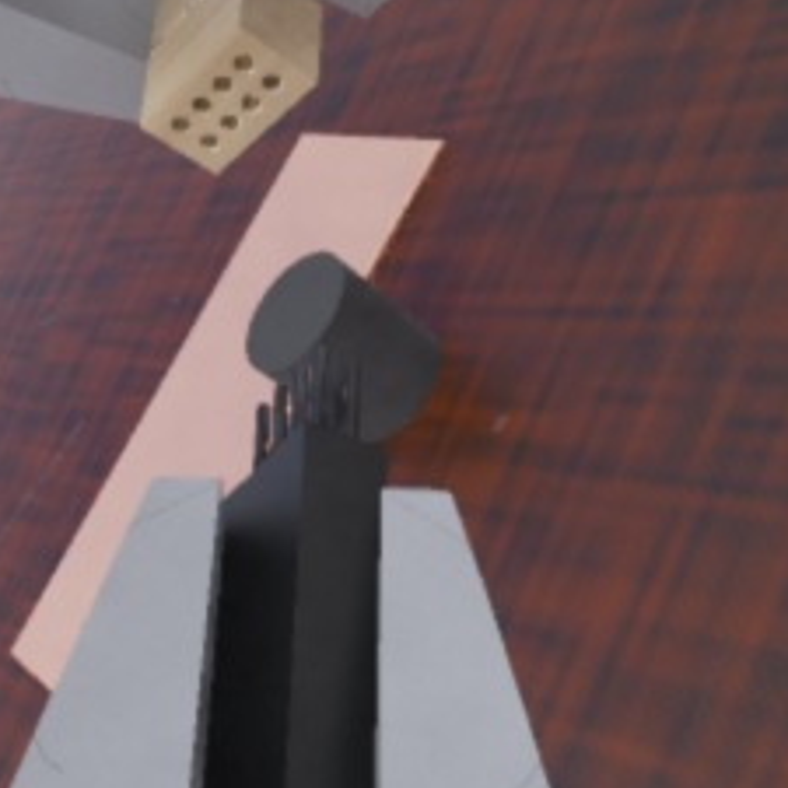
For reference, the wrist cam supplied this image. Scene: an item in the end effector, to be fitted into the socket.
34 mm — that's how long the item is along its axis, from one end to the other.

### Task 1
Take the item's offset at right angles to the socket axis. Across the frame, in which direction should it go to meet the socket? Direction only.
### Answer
left
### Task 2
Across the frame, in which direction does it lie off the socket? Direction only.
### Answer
right
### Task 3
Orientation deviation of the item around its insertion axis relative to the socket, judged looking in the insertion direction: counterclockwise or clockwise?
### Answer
counterclockwise
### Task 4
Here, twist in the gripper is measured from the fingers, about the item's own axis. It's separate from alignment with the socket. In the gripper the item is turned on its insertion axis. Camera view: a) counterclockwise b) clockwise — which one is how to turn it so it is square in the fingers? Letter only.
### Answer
a
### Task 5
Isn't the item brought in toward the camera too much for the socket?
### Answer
No
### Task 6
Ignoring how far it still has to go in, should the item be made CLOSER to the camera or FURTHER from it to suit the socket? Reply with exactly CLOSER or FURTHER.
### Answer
CLOSER
